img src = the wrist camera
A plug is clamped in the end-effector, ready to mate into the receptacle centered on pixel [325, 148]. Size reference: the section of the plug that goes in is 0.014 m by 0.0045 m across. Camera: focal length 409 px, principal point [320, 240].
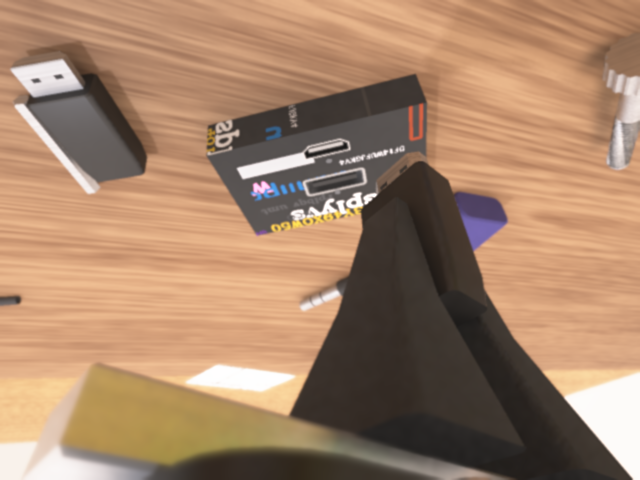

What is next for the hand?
Tilt the plug's back end 4° right and 11° farther from the camera, pivoting on its leading end. Twist it 39° clockwise, as seen from its back end. Shift the plug 17.6 mm left and 17.5 mm farther from the camera. Then slide it straight in.
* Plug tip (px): [397, 171]
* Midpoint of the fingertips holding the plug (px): [408, 226]
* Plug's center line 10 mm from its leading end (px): [403, 198]
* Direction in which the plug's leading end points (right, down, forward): [-0.01, -0.73, 0.68]
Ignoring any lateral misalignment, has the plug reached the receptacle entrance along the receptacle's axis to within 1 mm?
No
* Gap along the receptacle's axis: 30.8 mm
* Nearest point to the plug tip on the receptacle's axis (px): [339, 227]
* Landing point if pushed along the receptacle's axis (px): [373, 89]
